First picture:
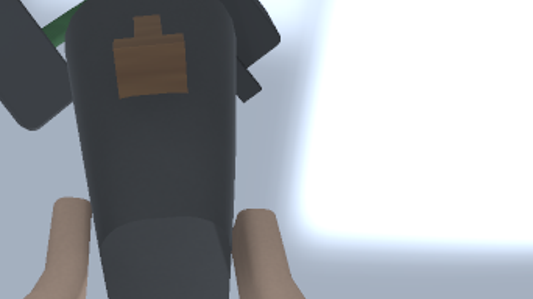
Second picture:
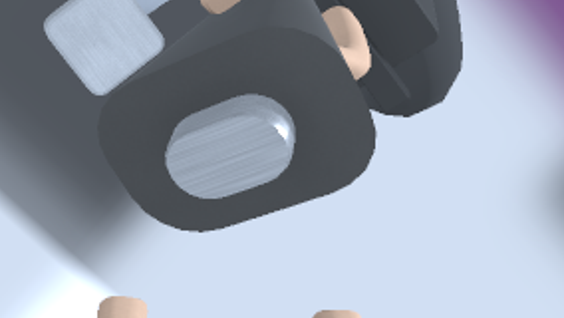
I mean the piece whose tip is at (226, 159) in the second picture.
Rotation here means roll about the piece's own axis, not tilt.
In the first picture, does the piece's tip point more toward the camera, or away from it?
away

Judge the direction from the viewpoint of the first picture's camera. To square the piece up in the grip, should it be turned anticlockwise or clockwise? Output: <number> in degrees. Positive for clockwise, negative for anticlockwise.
+11

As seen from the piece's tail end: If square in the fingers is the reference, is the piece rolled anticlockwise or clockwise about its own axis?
anticlockwise
